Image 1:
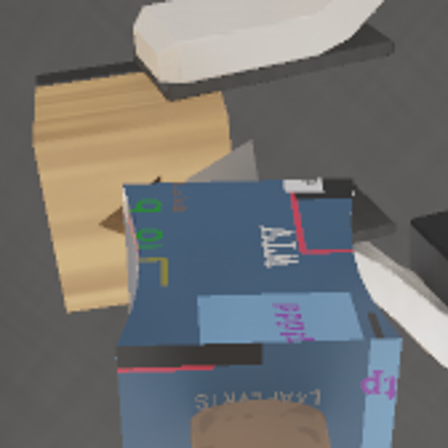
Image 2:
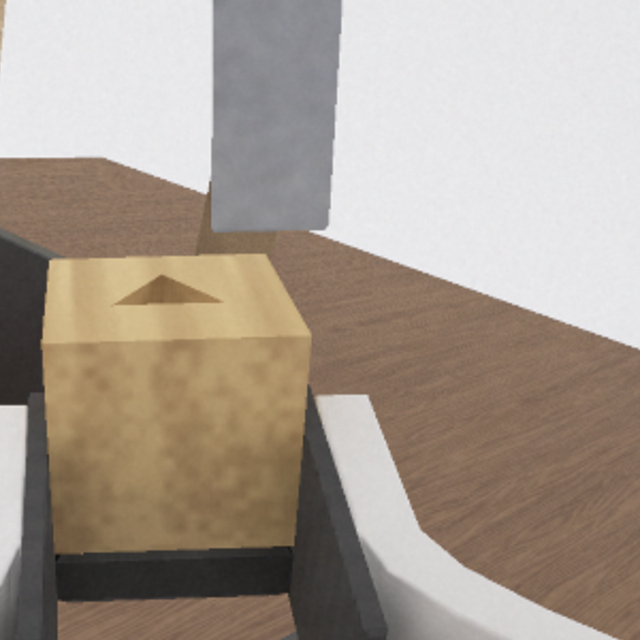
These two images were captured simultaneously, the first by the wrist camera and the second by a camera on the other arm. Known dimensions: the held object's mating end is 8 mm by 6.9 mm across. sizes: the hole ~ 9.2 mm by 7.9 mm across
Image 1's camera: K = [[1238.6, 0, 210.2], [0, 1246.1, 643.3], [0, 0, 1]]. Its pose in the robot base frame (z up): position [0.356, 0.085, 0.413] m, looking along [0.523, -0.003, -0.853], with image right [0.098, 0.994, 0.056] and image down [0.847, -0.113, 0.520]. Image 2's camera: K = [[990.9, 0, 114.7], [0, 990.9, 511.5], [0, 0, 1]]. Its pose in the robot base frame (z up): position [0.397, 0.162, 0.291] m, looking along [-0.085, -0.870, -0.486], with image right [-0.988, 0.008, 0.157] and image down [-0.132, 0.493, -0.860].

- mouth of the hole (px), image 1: (143, 218)
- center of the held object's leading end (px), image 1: (229, 177)
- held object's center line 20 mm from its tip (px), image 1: (239, 263)
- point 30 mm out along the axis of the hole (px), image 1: (159, 346)
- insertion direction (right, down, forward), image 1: [-0.09, -0.66, 0.75]
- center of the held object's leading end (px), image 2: (267, 224)
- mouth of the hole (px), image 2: (166, 293)
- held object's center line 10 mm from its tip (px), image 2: (272, 69)
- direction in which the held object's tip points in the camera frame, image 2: [0.04, 0.89, 0.46]
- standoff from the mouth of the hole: 7.9 mm
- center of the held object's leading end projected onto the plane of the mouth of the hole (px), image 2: (261, 332)
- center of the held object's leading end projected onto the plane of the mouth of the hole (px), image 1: (221, 149)
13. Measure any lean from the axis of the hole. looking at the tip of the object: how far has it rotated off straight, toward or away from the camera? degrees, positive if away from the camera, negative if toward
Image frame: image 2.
-3°
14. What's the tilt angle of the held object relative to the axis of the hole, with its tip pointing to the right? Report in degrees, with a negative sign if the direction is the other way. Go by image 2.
+1
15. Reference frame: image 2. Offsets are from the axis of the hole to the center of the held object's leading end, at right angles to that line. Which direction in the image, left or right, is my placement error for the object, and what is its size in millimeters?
Right, 7.5 mm
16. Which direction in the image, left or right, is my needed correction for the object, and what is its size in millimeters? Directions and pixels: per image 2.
Left, 7.5 mm
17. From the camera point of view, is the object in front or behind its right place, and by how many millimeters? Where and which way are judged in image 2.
In front, 8.8 mm
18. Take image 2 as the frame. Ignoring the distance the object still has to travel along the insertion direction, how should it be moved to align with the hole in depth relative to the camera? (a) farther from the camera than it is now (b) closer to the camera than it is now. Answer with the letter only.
a
